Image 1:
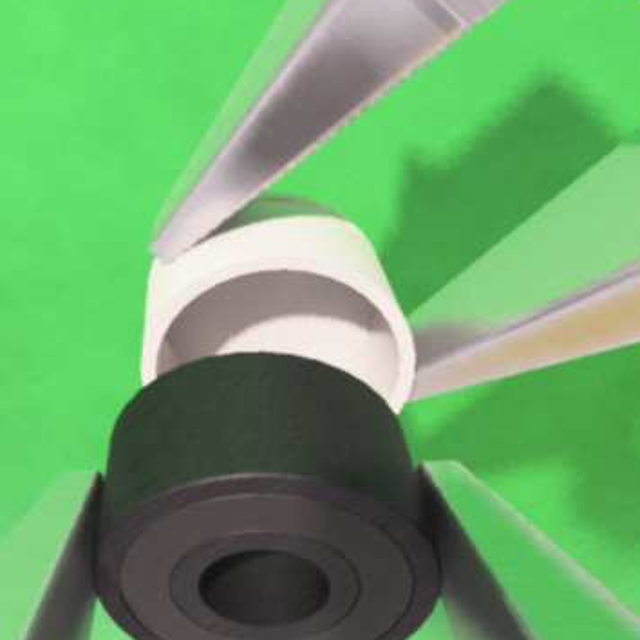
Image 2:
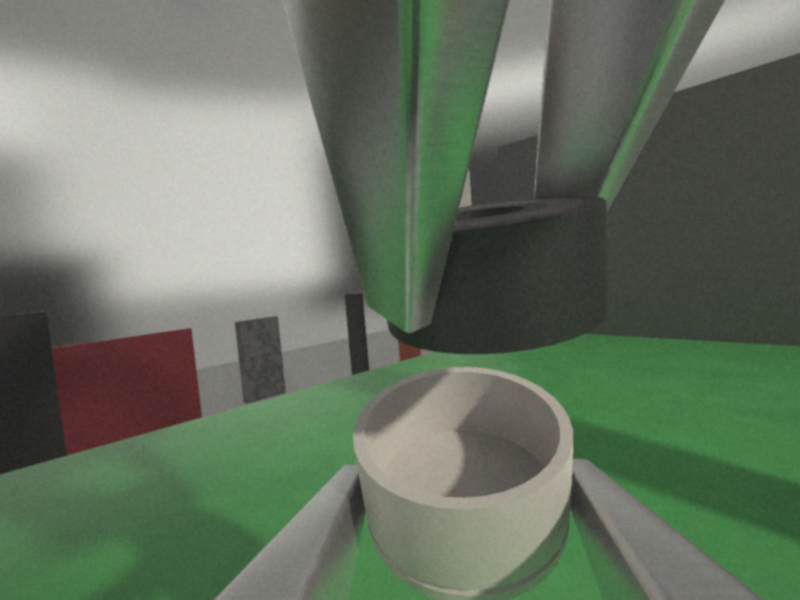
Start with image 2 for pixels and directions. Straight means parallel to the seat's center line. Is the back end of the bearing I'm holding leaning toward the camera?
No.

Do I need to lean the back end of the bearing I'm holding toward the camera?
Yes.

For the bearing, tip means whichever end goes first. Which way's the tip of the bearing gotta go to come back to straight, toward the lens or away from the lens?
Away

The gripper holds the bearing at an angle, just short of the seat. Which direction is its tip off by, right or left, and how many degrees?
Right, 3 degrees

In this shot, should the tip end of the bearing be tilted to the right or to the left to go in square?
It should be tilted to the left.

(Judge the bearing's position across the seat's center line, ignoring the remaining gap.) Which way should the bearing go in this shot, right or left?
It should go left.

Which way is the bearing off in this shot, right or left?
It's off to the right.
